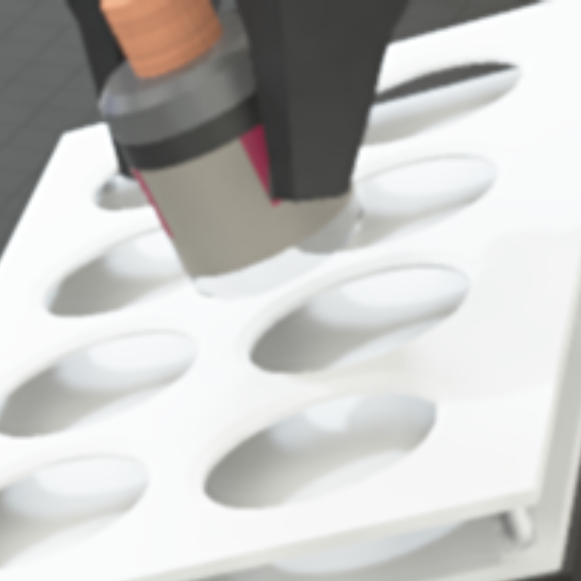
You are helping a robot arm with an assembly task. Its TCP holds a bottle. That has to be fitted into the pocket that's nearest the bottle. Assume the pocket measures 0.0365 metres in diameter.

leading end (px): (284, 256)
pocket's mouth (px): (355, 311)
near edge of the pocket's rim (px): (370, 352)
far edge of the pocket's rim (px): (341, 272)
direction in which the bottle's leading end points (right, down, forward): [0.48, 0.81, 0.35]
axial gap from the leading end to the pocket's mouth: 0.0135 m
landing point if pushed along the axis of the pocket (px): (310, 333)
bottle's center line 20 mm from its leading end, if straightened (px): (243, 140)
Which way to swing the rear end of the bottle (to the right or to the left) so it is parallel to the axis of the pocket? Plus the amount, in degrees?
7° right
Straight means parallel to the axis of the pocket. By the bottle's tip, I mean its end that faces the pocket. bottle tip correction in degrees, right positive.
-7
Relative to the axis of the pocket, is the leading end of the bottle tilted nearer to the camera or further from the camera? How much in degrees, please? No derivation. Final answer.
2° nearer
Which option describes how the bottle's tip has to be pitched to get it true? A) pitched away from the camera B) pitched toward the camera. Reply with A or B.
A
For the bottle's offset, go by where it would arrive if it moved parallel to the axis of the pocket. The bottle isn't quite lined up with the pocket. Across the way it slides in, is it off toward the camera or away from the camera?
toward
